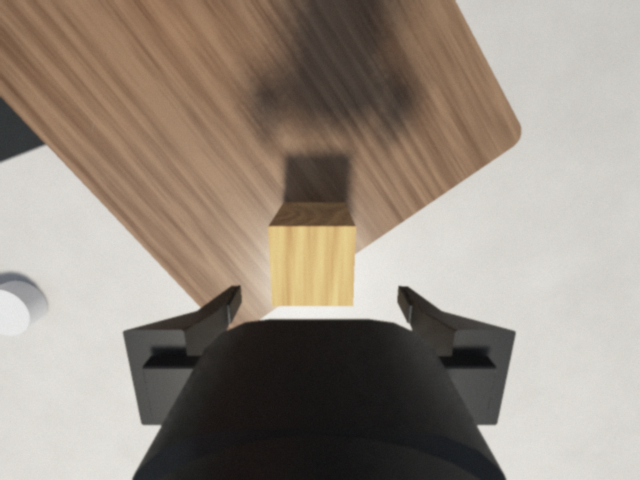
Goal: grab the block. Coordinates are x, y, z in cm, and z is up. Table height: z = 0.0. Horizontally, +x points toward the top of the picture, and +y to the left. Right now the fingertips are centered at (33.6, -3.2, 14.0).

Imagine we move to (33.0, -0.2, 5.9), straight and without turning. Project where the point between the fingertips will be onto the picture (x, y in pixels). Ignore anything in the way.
(280, 251)

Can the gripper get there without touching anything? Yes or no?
No
